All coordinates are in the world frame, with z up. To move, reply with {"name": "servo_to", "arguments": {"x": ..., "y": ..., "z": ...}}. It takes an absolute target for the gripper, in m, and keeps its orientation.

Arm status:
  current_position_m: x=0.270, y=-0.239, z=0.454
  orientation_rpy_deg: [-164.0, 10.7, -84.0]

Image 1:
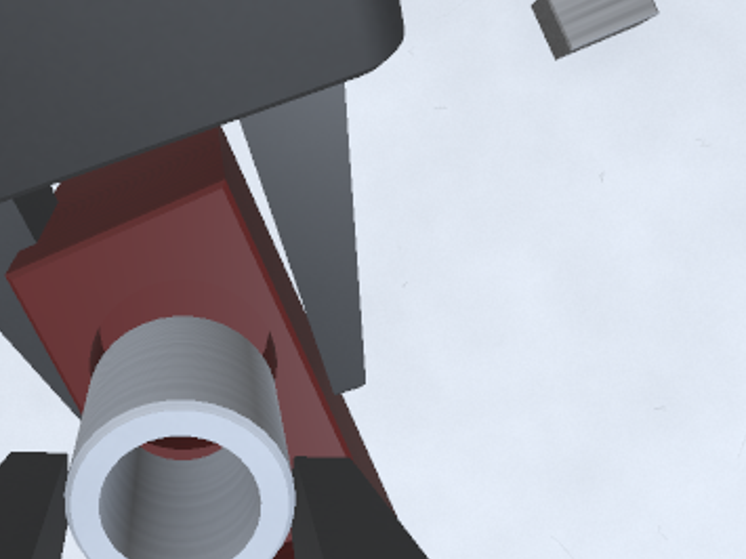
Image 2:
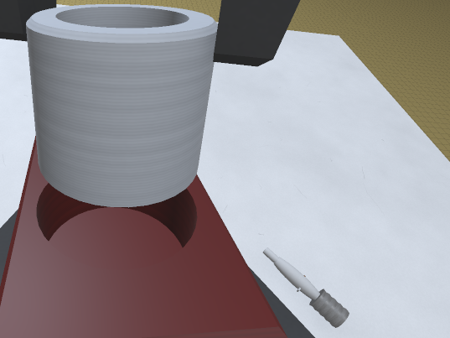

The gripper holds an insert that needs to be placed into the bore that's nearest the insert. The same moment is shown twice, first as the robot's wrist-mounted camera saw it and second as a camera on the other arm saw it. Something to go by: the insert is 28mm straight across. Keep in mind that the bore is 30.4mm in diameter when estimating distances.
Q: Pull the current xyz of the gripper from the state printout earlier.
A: x=0.270, y=-0.239, z=0.454
